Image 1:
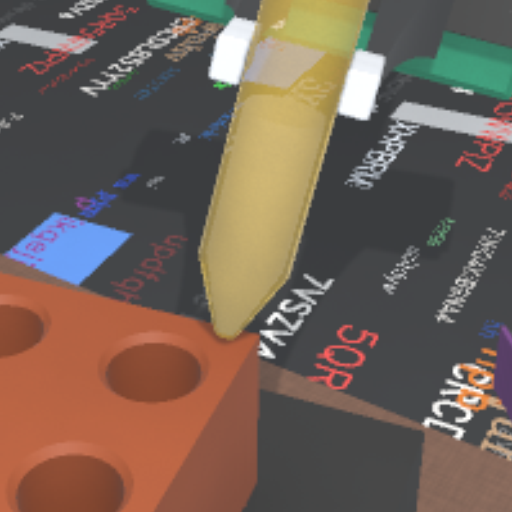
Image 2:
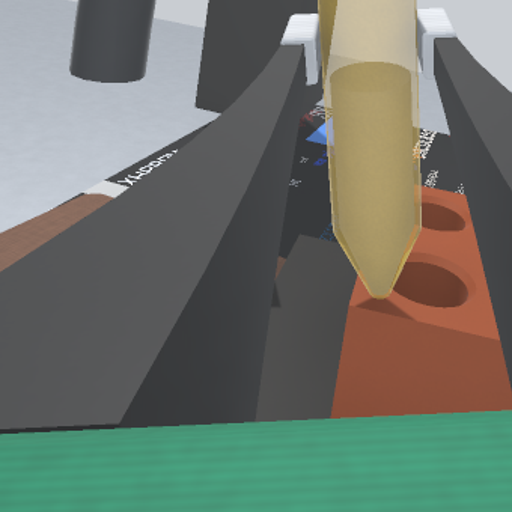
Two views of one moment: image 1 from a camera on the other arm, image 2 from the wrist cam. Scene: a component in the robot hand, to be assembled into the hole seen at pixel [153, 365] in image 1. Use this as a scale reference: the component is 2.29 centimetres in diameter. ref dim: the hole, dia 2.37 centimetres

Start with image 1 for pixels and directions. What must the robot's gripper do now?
Swing the component's top 13 degrees to the left and 6 degrees toward the viewer, pivoting on its leading end. Move the component 18 mm to the left and 10 mm toward the viewer. Then slide it straight in.
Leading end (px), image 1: (225, 332)
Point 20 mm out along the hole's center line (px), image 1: (150, 299)
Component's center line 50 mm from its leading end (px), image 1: (273, 154)
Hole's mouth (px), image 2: (428, 277)
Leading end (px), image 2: (380, 291)
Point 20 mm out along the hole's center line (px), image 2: (440, 212)
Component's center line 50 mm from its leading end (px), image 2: (372, 118)
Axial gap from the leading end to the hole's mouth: 2 mm
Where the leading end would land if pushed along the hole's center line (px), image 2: (378, 299)
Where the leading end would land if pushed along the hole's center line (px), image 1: (225, 340)

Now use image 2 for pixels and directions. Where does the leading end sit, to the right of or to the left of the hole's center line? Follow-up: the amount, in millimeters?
Left, 12 mm

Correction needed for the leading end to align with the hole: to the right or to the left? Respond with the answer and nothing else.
Right
